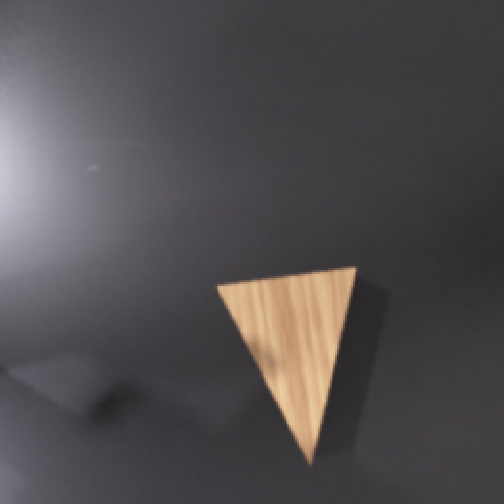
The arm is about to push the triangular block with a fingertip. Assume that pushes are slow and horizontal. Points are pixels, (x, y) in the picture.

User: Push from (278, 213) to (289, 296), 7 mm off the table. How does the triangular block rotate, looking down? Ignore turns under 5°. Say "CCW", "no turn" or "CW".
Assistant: no turn
